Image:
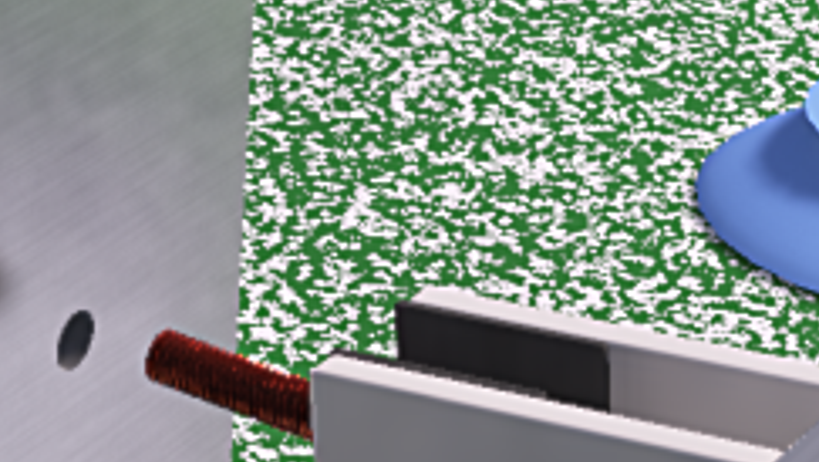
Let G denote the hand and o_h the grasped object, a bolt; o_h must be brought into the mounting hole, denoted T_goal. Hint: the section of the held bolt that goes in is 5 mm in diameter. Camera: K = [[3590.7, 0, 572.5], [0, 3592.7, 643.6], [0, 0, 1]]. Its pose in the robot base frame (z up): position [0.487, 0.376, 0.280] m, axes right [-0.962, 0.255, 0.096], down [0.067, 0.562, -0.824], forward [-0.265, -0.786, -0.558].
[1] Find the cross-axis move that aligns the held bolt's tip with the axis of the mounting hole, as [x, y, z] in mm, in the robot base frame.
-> [0.0, -0.1, -1.7]
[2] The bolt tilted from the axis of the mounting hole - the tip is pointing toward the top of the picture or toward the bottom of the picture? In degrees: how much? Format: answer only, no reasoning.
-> 0°
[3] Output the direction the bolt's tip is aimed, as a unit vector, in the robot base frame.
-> [0.73, -0.69, 0.00]
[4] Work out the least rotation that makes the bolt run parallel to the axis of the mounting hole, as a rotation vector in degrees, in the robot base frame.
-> [0, 0, 0]
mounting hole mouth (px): [75, 340]
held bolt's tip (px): [159, 354]
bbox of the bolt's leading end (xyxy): [143, 328, 175, 381]
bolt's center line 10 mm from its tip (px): [257, 391]
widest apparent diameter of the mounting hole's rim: 64 px
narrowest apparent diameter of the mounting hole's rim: 32 px
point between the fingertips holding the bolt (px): [369, 431]
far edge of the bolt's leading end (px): [172, 359]
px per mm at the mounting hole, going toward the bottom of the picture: 11.4
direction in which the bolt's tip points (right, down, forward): [-0.87, -0.34, 0.35]
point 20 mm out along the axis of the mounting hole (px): [268, 412]
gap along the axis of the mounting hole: 8.8 mm
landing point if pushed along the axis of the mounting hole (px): [75, 323]
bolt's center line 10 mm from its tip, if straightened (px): [257, 391]
